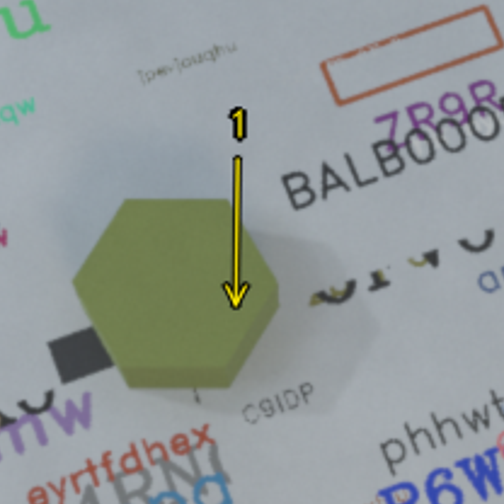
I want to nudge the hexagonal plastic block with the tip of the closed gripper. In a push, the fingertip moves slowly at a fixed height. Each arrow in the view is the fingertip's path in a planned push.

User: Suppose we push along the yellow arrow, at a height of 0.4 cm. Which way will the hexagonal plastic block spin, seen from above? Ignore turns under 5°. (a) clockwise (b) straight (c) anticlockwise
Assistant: a
